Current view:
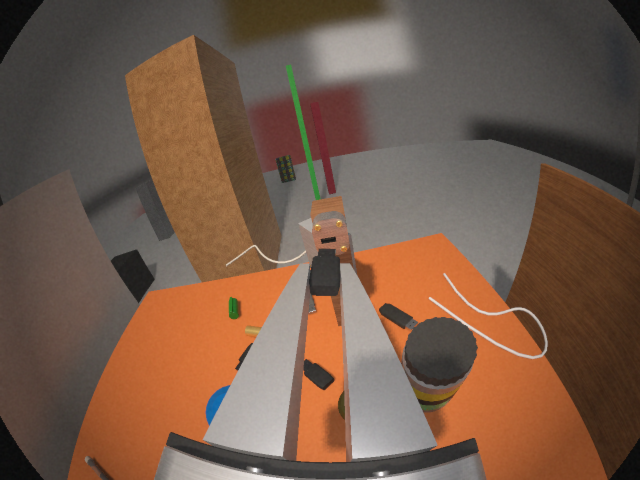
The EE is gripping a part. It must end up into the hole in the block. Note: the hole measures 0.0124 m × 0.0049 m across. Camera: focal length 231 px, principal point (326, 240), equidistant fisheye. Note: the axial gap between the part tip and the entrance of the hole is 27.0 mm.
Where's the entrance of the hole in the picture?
(328, 240)

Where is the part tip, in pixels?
(327, 251)

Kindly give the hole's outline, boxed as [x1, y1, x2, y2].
[320, 236, 336, 244]

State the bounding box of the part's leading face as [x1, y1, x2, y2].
[318, 248, 335, 253]

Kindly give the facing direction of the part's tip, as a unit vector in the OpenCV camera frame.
[0.05, -0.52, 0.85]

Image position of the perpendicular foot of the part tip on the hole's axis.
(328, 259)

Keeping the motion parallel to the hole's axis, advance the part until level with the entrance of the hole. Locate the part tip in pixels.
(327, 232)

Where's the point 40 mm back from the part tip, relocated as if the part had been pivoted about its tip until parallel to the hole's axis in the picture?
(327, 290)

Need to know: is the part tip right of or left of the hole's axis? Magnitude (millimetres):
Left, 1.1 mm

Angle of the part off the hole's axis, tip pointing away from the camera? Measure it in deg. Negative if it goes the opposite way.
0

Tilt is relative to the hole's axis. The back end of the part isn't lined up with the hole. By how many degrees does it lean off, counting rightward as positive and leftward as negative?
-3°

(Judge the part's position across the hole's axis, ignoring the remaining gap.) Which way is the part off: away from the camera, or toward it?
toward
